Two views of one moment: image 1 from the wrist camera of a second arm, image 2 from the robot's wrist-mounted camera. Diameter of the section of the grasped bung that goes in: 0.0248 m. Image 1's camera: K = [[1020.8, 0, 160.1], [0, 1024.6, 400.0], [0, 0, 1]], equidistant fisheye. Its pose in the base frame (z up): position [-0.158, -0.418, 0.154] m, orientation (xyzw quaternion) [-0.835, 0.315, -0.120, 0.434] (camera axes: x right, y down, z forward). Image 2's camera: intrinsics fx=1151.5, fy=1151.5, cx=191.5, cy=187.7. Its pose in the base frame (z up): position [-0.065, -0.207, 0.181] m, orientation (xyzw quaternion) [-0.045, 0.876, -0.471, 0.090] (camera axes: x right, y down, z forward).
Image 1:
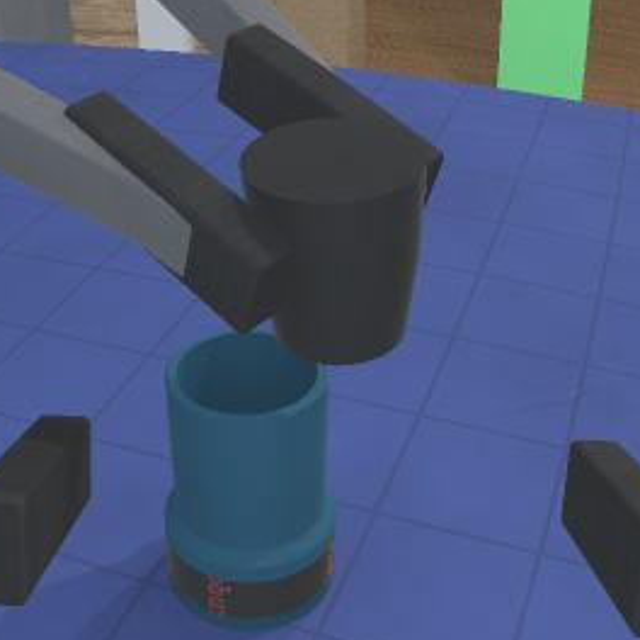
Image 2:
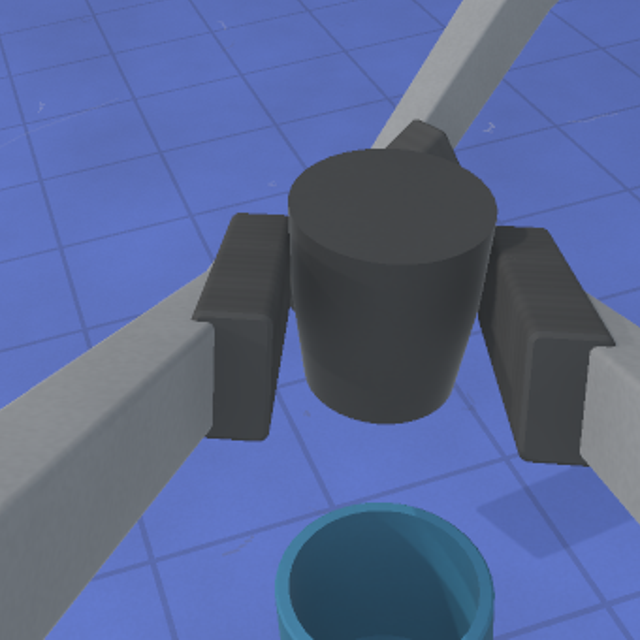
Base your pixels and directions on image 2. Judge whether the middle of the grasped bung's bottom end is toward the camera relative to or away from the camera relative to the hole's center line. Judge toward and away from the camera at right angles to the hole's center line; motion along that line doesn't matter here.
Away
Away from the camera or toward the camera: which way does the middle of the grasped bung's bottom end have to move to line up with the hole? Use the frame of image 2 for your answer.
Toward
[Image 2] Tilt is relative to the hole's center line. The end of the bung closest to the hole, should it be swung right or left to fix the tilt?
It should be swung right.
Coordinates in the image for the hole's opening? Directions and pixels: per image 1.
[246, 371]
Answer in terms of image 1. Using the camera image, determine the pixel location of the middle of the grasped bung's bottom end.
[340, 323]
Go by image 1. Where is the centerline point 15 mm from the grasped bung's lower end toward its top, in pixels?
[336, 240]
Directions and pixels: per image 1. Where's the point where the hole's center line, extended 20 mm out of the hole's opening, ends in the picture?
[243, 272]
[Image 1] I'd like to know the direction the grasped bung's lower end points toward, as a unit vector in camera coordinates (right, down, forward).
[0.13, 0.76, 0.64]
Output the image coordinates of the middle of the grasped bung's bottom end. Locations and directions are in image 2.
[378, 370]
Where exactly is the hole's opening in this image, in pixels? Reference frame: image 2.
[382, 584]
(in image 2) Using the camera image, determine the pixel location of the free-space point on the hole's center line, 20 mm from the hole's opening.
[378, 480]
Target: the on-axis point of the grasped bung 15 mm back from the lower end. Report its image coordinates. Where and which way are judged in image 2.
[385, 286]
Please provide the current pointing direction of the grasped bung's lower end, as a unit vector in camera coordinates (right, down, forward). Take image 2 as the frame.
[0.03, 0.83, 0.55]
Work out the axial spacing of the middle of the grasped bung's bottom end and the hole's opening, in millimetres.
19.1
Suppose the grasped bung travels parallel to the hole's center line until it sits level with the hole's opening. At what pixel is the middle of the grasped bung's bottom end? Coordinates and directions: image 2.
[382, 466]
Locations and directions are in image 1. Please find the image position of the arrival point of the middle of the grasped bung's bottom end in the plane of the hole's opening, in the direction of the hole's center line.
[336, 421]
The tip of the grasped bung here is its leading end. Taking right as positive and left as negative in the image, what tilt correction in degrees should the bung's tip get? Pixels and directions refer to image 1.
-3°
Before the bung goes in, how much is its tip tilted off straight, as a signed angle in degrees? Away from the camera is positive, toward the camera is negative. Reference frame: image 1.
+4°
